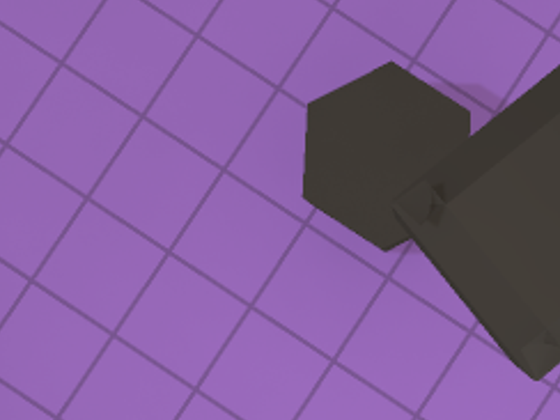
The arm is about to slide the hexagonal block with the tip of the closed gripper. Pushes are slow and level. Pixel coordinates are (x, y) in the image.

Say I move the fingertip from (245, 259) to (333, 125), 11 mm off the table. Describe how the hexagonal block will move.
It slides, and turns clockwise by about 45° (seen from above).
